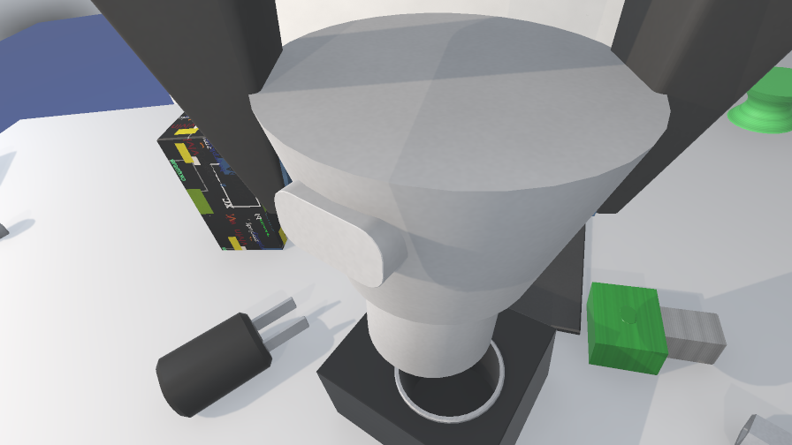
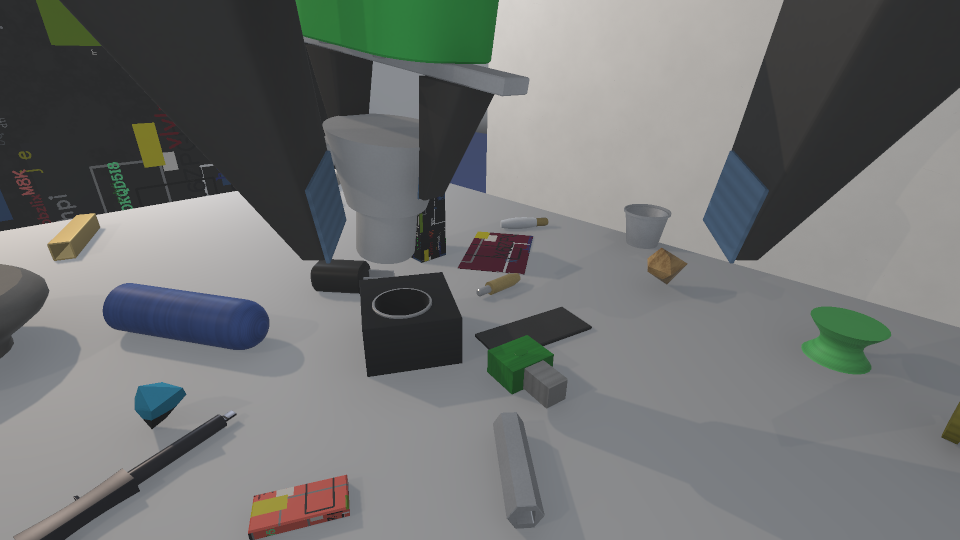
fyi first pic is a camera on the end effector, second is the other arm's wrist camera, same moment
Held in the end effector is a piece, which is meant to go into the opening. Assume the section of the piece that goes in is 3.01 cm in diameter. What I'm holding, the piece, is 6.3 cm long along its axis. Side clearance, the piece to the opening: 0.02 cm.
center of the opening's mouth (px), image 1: [448, 366]
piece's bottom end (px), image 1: [429, 323]
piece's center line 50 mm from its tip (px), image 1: [445, 146]
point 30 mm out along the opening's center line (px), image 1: [441, 306]
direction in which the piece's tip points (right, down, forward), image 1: [0.00, 0.75, 0.66]
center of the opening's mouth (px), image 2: [402, 301]
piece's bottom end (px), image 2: [385, 250]
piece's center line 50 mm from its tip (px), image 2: [388, 156]
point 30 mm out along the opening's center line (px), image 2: [398, 252]
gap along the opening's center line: 32 mm
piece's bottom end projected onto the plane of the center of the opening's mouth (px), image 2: [390, 303]
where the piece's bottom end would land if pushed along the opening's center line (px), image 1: [439, 385]

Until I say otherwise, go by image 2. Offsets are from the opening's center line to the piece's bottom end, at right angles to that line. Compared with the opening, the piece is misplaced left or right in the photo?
Left

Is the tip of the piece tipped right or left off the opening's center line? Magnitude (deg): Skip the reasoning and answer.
left, 6 degrees

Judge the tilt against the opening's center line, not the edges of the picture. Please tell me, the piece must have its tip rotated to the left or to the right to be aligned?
To the right.

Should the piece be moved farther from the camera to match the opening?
Yes

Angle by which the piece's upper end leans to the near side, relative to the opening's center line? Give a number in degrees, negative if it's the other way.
6
